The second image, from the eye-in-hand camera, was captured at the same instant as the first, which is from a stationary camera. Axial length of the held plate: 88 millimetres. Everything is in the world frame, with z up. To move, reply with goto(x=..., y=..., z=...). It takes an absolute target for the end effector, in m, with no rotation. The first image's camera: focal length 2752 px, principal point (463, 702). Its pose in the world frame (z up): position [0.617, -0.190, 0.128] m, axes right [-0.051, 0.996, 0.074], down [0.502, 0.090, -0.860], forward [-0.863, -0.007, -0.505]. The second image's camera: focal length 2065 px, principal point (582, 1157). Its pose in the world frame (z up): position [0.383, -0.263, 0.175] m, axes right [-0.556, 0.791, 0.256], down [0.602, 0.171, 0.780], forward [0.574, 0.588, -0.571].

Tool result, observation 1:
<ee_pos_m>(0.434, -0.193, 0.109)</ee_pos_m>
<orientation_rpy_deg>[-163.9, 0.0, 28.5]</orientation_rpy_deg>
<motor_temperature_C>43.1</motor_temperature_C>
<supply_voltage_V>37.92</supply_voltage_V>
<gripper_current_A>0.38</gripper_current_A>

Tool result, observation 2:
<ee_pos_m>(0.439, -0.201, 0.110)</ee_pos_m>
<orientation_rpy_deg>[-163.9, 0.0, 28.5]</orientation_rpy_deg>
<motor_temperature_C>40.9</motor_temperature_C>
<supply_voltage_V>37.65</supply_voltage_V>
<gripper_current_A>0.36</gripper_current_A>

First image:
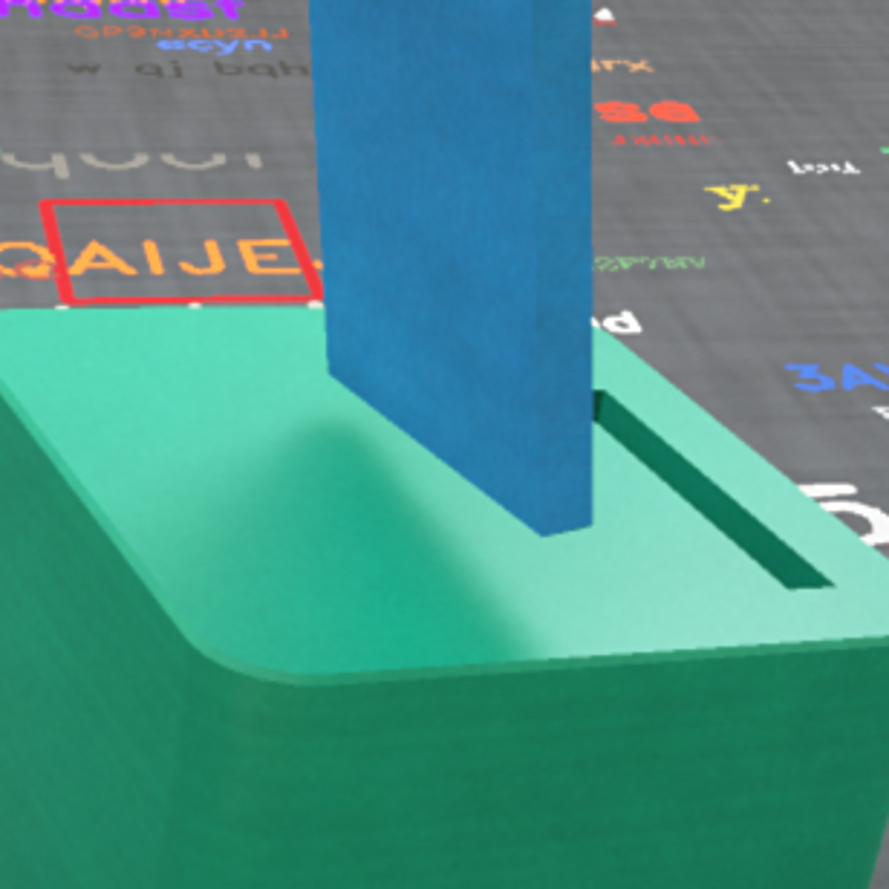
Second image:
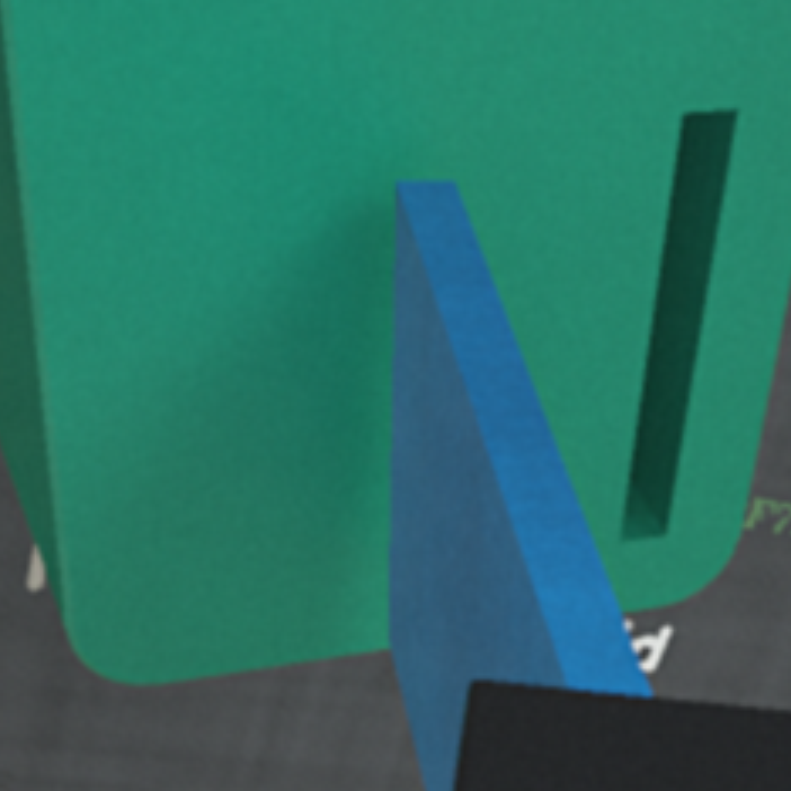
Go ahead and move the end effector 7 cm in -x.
goto(x=0.369, y=-0.201, z=0.110)
